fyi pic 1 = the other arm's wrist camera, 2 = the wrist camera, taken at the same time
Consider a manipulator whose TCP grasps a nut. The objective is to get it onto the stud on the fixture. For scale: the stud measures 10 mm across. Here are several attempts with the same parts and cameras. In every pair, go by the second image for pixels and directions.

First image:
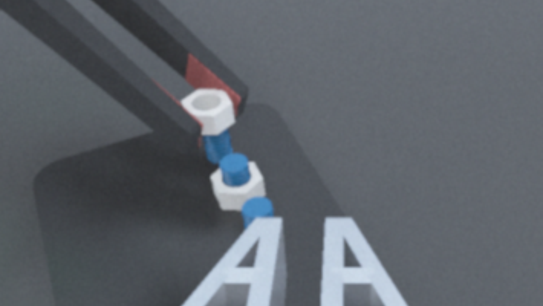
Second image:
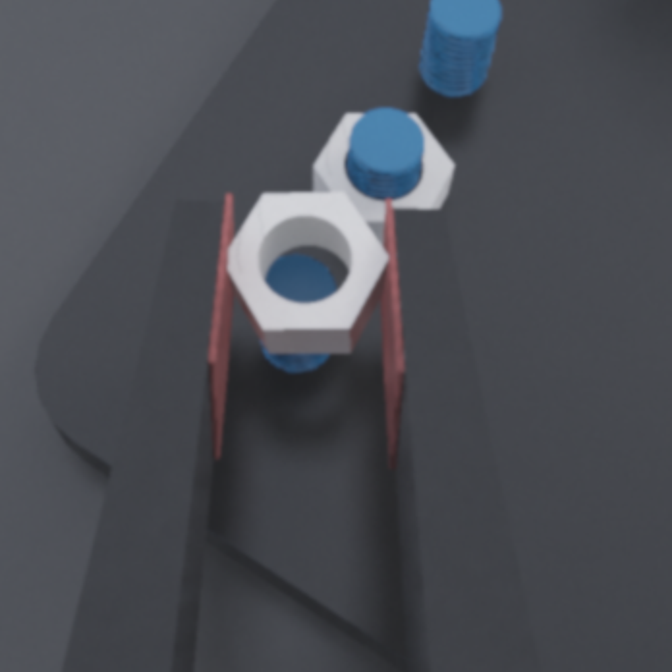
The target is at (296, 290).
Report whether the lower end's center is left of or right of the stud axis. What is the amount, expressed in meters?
Right, 0.001 m
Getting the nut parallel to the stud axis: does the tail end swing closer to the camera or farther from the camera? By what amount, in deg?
Farther, 1°
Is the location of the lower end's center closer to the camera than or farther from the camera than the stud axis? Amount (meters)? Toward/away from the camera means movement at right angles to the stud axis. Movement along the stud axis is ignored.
0.000 m

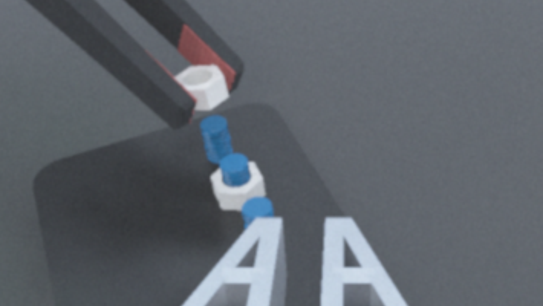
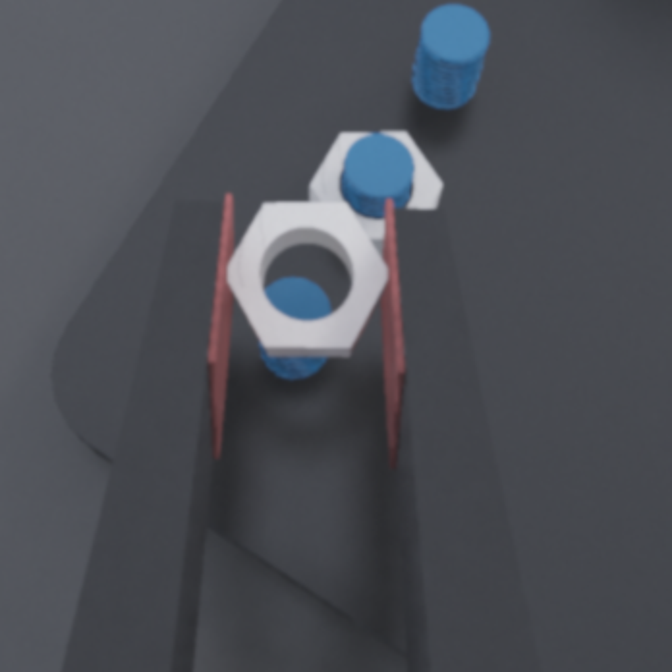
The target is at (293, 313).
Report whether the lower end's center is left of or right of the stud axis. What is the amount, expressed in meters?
Right, 0.002 m
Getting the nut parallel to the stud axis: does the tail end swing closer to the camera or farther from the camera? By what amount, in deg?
Farther, 7°
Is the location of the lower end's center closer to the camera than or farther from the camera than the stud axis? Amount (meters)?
0.000 m

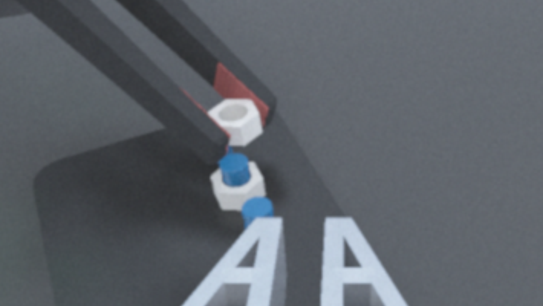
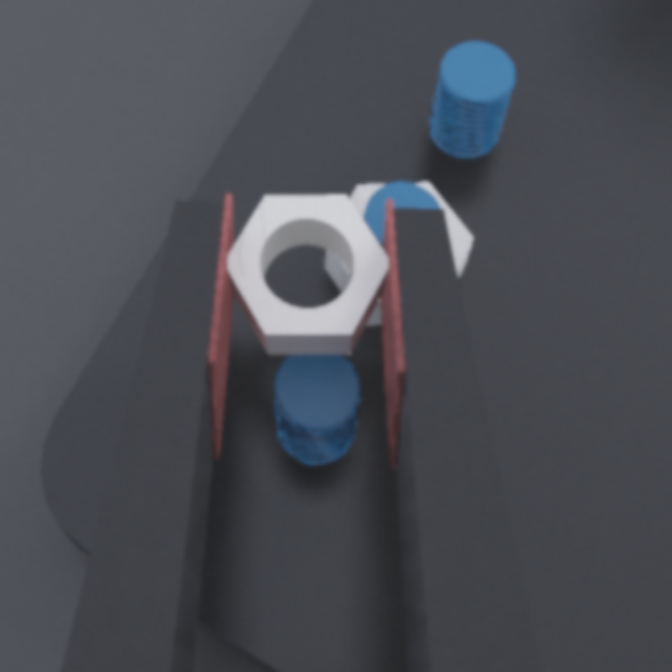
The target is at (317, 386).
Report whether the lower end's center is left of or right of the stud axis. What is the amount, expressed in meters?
Left, 0.001 m
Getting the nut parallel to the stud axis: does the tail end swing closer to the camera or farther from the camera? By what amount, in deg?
Farther, 4°
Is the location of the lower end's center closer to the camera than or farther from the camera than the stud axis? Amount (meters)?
Farther, 0.011 m

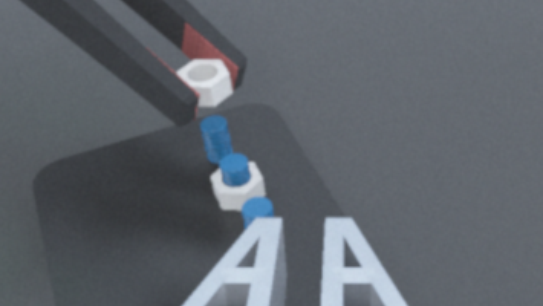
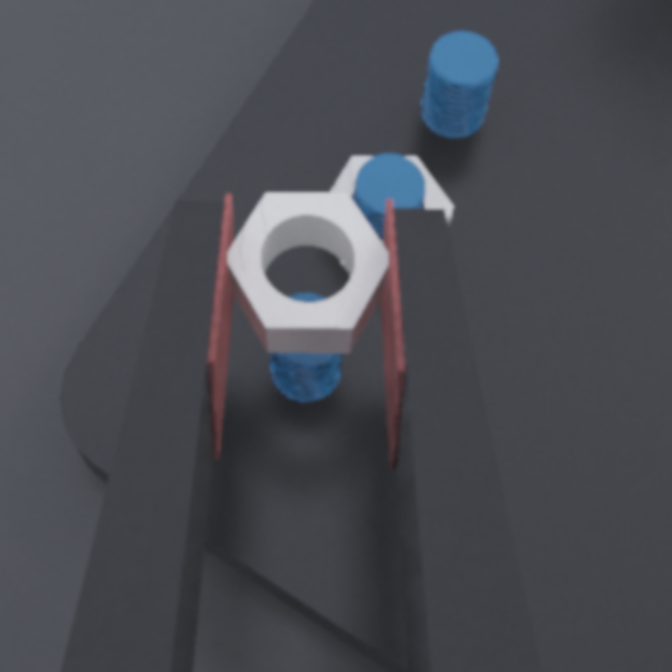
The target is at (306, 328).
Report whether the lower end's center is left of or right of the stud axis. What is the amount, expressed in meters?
0.000 m
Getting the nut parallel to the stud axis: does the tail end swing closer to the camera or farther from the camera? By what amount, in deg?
0°
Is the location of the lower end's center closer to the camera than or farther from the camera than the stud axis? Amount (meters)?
0.000 m
